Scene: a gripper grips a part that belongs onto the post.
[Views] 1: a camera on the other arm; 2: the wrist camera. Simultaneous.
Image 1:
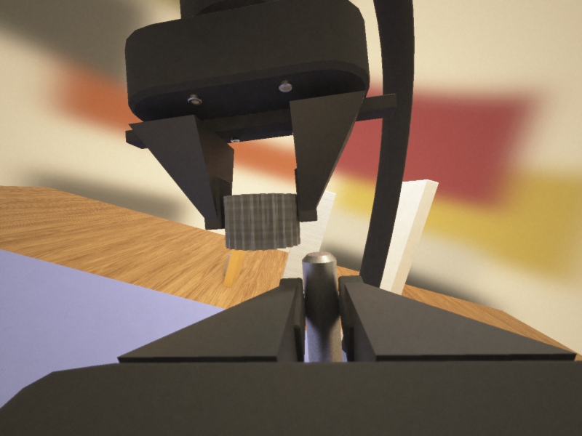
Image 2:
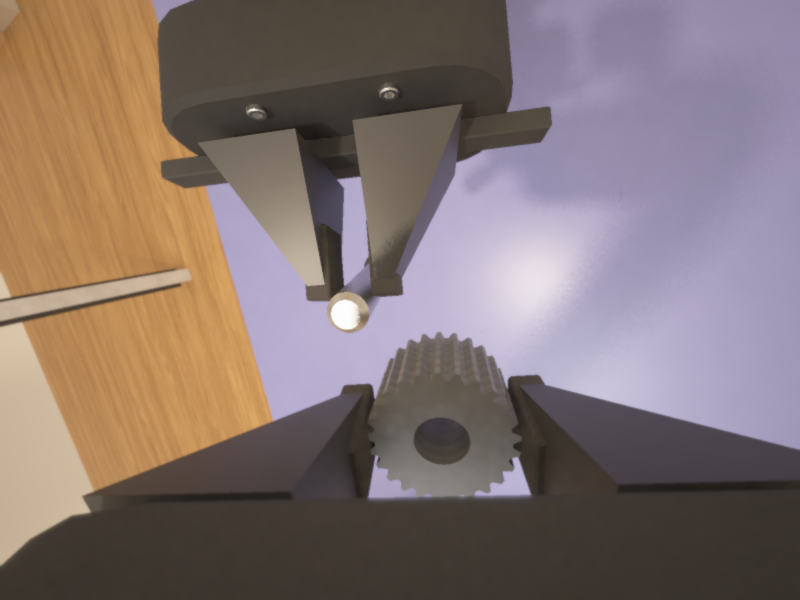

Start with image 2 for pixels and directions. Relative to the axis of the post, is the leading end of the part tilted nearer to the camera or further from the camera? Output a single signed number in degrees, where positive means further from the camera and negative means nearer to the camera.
-1
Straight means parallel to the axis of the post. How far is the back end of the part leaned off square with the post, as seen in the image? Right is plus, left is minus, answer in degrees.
-2°
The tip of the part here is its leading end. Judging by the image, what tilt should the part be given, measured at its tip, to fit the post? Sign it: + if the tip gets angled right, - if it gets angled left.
-2°
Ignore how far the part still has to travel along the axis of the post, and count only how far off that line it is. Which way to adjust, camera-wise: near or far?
Near.
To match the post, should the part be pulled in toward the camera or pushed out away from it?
Pulled in
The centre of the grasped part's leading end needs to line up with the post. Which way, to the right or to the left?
Left
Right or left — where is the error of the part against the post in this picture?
Right
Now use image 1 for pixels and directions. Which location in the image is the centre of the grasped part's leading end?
(263, 244)
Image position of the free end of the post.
(318, 253)
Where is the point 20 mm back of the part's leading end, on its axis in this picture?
(261, 199)
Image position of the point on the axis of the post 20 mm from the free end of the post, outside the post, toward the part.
(314, 196)
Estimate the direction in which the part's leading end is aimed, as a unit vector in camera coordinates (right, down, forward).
[0.04, 1.00, 0.03]
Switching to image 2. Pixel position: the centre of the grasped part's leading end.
(442, 387)
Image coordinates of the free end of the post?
(346, 315)
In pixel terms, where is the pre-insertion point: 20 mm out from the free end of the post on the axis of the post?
(323, 345)
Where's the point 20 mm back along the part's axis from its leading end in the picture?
(441, 436)
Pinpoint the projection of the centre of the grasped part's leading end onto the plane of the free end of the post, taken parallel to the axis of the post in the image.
(442, 385)
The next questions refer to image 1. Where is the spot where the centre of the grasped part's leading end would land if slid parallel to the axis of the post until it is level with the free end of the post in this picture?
(263, 247)
